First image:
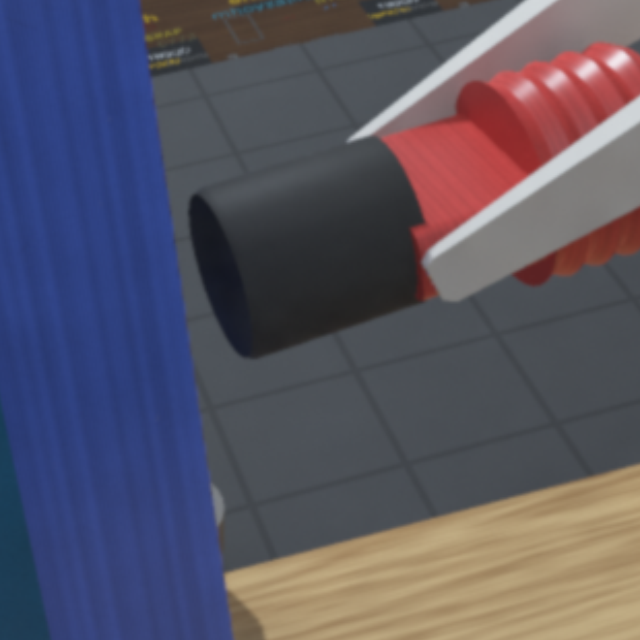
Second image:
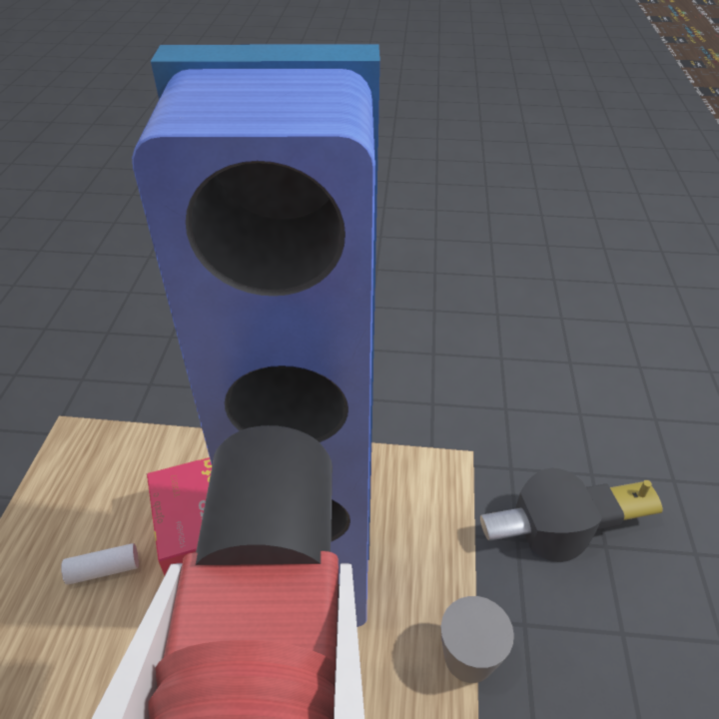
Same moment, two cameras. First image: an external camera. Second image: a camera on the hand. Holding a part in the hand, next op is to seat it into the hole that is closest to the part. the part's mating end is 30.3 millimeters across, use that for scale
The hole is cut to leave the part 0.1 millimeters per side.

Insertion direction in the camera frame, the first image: [-0.93, 0.26, -0.26]
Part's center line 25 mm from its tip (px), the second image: [264, 549]
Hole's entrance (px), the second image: [286, 409]
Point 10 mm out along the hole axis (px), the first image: [197, 237]
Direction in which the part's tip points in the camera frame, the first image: [-0.93, 0.28, -0.26]
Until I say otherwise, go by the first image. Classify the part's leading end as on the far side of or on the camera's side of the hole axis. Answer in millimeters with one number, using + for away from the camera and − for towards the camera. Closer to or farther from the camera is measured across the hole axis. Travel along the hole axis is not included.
1
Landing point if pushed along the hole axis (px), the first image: [151, 296]
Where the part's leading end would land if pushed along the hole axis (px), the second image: [277, 425]
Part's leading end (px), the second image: [273, 462]
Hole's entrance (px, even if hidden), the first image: [140, 254]
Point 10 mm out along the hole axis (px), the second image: [283, 439]
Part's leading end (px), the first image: [219, 275]
